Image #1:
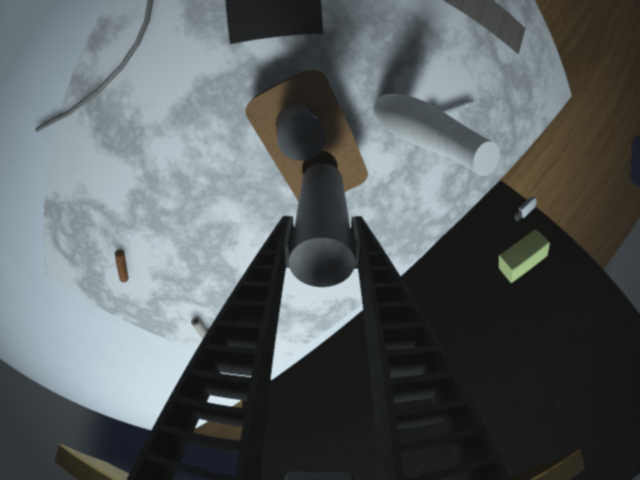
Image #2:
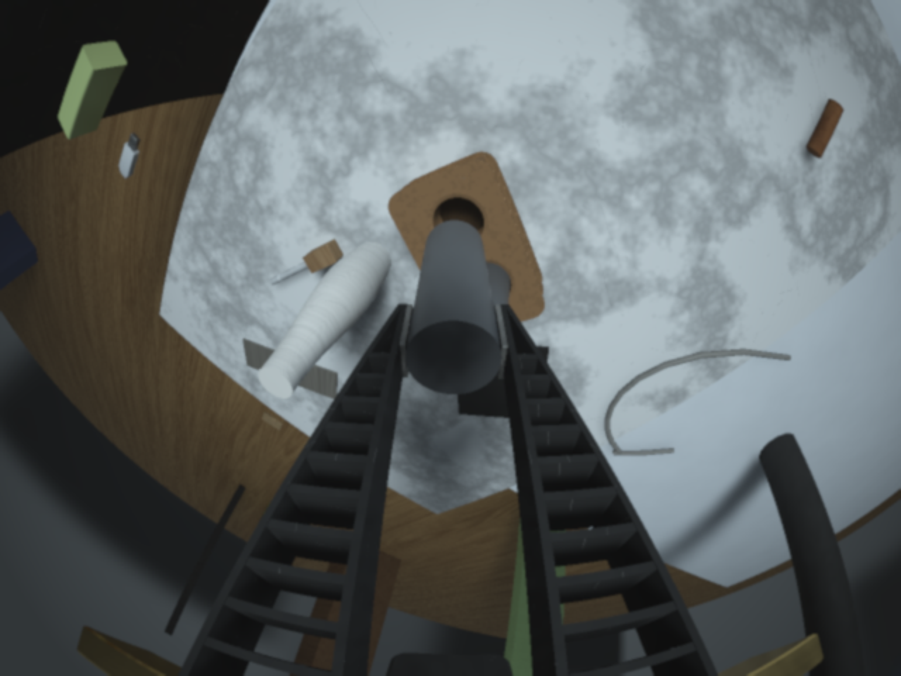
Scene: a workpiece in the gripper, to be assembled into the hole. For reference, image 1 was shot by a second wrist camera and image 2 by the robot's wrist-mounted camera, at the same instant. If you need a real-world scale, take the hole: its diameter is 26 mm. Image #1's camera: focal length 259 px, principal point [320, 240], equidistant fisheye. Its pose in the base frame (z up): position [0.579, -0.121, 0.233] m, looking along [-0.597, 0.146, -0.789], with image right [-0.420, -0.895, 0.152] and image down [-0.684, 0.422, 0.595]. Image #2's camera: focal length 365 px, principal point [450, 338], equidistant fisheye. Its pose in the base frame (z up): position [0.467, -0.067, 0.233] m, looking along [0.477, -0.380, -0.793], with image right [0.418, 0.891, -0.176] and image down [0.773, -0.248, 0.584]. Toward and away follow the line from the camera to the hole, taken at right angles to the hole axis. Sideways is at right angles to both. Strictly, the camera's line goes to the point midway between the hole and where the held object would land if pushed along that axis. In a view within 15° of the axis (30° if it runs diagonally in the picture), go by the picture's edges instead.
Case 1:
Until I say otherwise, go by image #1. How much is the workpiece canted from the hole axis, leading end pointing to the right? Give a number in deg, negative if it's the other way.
8.7
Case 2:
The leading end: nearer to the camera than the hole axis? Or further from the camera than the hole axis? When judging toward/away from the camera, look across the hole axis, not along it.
nearer
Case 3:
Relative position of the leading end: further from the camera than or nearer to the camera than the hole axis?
nearer
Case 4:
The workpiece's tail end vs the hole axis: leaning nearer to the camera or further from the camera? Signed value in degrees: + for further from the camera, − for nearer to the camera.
-3.7
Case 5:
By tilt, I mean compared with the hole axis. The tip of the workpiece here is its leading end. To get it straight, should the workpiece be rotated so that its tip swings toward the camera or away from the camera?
Toward the camera
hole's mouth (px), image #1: [320, 168]
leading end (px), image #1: [322, 182]
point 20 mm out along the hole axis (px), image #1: [325, 179]
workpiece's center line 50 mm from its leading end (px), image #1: [322, 228]
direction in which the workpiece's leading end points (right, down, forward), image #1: [0.01, -0.60, 0.80]
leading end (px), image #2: [454, 247]
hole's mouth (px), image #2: [458, 222]
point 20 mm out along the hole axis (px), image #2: [451, 236]
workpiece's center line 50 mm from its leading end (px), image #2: [453, 309]
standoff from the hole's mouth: 28.5 mm
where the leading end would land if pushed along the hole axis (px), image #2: [463, 226]
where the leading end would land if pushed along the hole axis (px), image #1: [316, 165]
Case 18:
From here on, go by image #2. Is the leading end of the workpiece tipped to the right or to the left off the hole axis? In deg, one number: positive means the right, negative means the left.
-8.8
